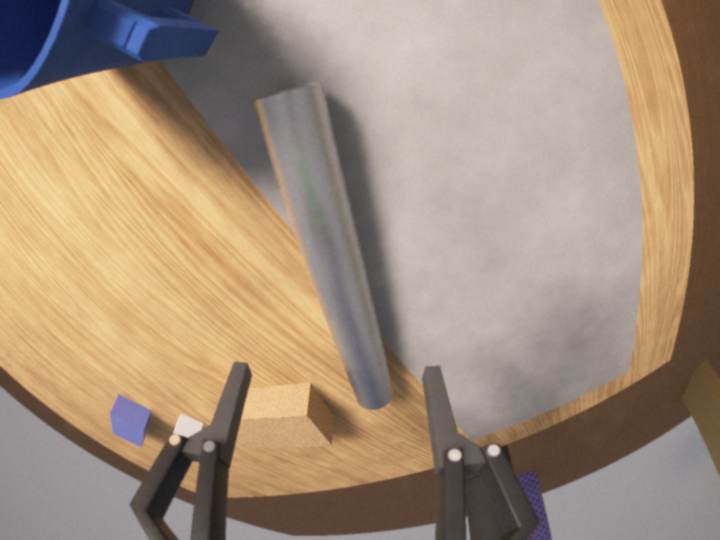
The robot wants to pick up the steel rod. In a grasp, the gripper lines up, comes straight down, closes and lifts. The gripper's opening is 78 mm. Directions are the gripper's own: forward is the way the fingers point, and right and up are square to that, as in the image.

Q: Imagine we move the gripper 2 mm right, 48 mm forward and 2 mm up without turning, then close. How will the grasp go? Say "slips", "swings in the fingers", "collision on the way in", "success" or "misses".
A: slips

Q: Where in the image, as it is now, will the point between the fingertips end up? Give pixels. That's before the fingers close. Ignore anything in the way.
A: (343, 298)

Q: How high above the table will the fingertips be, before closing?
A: 22 mm

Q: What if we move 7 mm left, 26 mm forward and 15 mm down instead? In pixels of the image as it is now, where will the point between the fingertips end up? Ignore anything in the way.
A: (325, 350)

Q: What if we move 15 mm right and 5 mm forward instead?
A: (368, 365)

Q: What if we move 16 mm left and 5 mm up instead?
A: (297, 365)

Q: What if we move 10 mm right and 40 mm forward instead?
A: (358, 312)
